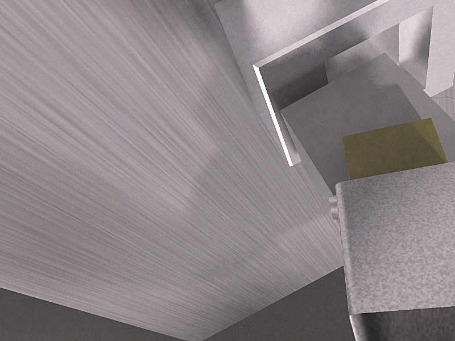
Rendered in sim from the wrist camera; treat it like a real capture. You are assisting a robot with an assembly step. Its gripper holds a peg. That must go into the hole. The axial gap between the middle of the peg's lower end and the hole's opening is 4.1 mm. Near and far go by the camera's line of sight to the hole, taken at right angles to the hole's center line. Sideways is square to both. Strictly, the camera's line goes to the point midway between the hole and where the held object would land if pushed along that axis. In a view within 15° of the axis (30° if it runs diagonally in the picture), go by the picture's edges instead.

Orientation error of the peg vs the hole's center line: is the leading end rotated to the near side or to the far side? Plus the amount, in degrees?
near side, 0.8°
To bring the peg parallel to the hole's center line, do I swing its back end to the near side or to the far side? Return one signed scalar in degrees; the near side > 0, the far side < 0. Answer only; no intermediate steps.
0.8
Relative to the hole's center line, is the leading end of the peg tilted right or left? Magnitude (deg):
right, 0.3°
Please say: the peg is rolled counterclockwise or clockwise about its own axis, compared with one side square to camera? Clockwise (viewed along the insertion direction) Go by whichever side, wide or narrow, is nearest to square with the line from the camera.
clockwise
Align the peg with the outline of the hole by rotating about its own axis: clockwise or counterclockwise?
clockwise
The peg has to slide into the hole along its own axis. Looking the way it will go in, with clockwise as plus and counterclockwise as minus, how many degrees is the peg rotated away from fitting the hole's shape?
-3.2°
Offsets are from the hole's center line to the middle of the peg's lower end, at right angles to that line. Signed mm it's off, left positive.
17.3 mm
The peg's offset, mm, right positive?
-17.3 mm
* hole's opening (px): [379, 76]
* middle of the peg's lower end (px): [339, 116]
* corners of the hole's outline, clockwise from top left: [324, 61], [433, 5], [425, 88], [336, 132]
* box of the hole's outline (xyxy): [324, 5, 433, 132]
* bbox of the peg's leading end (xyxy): [279, 52, 390, 167]
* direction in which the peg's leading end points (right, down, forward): [-0.33, -0.73, 0.60]
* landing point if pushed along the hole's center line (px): [333, 109]
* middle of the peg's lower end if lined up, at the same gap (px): [386, 83]
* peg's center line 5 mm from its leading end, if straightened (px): [347, 126]
